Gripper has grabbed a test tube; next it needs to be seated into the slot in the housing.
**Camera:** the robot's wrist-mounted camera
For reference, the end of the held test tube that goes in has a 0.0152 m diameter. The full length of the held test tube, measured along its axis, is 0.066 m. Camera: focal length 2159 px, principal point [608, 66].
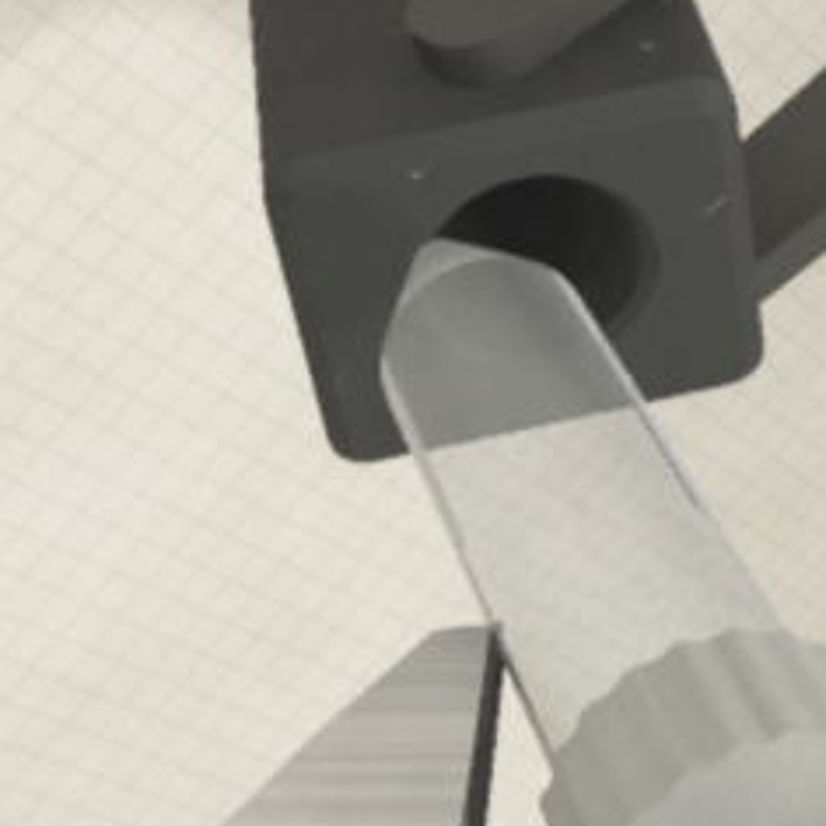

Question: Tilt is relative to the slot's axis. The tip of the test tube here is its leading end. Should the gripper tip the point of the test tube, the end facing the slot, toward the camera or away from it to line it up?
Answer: Toward the camera

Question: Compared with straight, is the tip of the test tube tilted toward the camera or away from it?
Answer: The tip is tilted 7° away from the camera.

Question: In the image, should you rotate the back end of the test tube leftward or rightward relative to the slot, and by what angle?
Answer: Leftward, 9°

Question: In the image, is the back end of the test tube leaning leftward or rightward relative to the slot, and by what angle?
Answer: Rightward, 9°

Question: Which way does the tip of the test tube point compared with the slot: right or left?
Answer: Left

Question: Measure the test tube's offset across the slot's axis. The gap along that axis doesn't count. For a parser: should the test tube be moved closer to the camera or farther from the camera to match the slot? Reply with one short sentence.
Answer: It should be moved farther from the camera.

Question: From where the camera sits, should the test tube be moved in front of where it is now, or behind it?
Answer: behind

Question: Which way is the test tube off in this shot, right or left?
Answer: It's off to the left.

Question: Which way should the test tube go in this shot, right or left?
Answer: It should go right.
